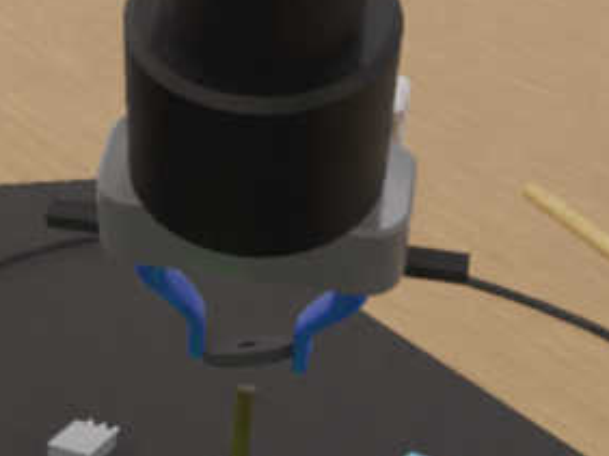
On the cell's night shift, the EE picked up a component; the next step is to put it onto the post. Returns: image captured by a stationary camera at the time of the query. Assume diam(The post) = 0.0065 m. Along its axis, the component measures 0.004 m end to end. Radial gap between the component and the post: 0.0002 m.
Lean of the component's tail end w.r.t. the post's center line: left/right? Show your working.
Leading end at (249,357)
10 mm back along its center line: (245,327)
If it were straight, that would be at (252,328)
The difference has a component of 7.0 px left
At about 3.13 px/mm, that's 7.0 / 3.13 = 2.2 mm
Its tail end leans asin(2.2 / 10) = 13° that way, so its leading end points right
Answer: Left
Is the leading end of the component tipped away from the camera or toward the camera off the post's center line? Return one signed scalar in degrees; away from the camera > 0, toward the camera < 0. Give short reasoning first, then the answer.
If it were straight, the component would be seen about 68° from end-on
It's seen about 79° from end-on
Its tail end leans 79 - 68 = 11° away from the camera, so its leading end points toward the camera
Answer: -11
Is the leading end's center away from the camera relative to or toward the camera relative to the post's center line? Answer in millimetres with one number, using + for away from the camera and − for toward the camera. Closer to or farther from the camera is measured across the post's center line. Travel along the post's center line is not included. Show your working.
Leading end at (249,357), post at (246,388)
Gap along the axis ≈ 9.6 mm
Pushed straight on, it lands at (246,384)
Its miss has a component of 3.6 px away from the camera
Scale that way ≈ 1.2 px/mm
Offset = 3.6 / 1.2 = 3.0 mm
Answer: 3.0
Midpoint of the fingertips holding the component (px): (247,358)
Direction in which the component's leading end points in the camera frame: [0.13, 0.99, 0.07]
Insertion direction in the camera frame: [-0.05, 0.96, 0.29]
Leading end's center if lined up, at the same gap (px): (249,360)
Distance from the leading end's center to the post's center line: 3.0 mm
